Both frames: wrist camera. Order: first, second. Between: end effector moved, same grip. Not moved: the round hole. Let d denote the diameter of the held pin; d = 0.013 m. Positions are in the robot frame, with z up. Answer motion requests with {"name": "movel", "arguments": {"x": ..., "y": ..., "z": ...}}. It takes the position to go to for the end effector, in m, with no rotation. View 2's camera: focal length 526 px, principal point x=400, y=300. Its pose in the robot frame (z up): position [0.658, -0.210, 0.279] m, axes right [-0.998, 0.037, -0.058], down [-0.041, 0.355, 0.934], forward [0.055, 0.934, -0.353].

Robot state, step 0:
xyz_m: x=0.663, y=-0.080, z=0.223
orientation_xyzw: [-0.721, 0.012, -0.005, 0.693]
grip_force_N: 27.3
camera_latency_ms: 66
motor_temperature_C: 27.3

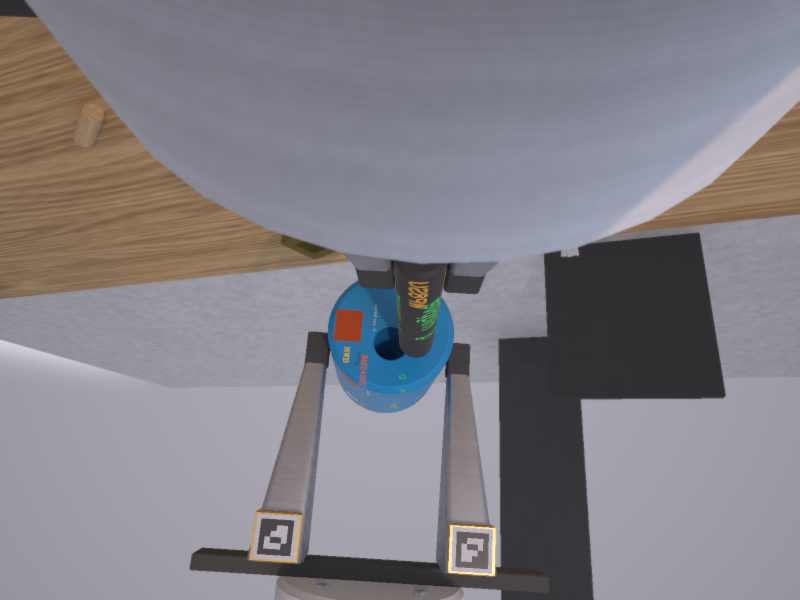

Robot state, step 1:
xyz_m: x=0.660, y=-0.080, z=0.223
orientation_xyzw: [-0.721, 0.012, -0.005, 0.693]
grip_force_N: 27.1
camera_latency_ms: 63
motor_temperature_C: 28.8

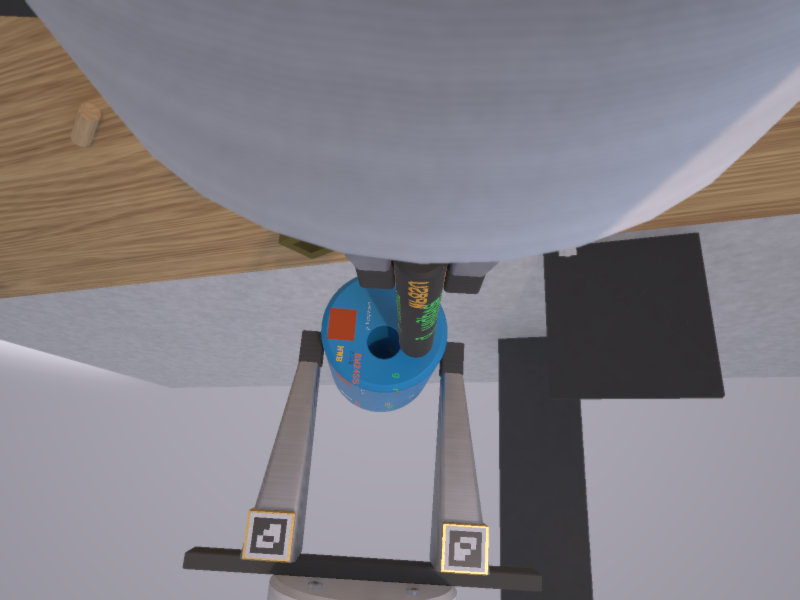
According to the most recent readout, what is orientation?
[-0.721, 0.012, -0.005, 0.693]
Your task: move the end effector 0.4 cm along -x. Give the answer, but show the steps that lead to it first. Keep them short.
Now at x=0.660, y=-0.080, z=0.223
Move by x=-0.004, y=0.000, z=0.000
x: 0.660 - 0.004 = 0.656
y: -0.080 + 0.000 = -0.080
z: 0.223 + 0.000 = 0.223
Answer: {"name": "movel", "arguments": {"x": 0.656, "y": -0.080, "z": 0.223}}
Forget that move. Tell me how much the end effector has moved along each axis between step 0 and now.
x=-0.003, y=0.000, z=0.000
